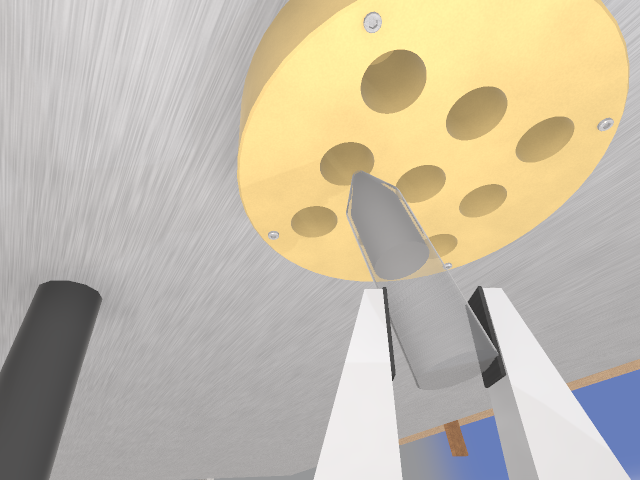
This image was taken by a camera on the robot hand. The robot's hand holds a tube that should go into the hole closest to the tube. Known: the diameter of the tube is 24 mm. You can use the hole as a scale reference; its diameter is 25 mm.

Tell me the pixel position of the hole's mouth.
[347, 165]

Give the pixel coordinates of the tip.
[358, 175]

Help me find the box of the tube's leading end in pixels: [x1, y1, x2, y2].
[352, 170, 364, 181]

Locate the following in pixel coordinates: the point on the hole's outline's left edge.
[320, 172]

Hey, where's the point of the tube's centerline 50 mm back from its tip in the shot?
[400, 258]

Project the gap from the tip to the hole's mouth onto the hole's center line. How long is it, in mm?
5.6 mm

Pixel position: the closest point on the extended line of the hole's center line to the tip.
[348, 173]

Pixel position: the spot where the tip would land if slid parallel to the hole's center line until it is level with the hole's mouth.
[356, 167]

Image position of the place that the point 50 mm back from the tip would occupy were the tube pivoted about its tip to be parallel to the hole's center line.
[381, 267]

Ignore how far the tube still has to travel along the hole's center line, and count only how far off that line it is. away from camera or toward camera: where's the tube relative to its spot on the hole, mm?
away from camera, 2.9 mm

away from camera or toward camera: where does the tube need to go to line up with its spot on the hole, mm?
toward camera, 2.9 mm

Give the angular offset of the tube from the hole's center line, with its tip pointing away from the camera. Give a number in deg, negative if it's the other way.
2

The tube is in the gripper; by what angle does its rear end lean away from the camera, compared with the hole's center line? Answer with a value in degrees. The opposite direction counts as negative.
-2

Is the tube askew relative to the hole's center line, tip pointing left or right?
Left
